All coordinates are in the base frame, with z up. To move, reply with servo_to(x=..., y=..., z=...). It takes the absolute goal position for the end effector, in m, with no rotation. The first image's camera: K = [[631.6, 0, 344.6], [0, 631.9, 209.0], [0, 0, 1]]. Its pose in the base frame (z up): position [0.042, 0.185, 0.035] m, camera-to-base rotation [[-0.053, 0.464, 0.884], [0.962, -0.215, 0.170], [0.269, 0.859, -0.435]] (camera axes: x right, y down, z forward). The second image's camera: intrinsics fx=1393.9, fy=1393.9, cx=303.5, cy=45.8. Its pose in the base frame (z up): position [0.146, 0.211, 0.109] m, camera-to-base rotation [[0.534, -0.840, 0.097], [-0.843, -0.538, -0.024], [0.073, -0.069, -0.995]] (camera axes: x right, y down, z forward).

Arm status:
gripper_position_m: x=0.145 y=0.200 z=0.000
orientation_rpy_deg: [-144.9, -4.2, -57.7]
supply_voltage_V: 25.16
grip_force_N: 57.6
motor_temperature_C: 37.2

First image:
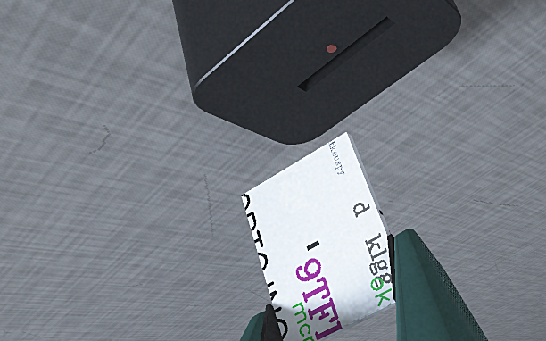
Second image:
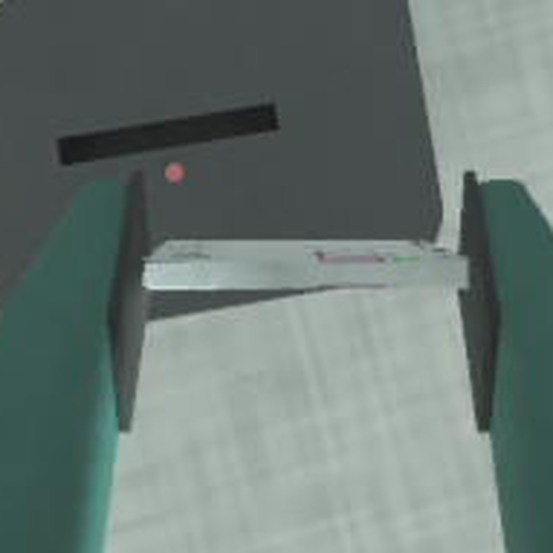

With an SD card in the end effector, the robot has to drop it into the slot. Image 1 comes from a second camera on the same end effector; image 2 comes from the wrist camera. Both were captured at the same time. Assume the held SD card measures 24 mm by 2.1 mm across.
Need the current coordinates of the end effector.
x=0.145 y=0.200 z=0.000
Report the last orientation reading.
[-144.9, -4.2, -57.7]
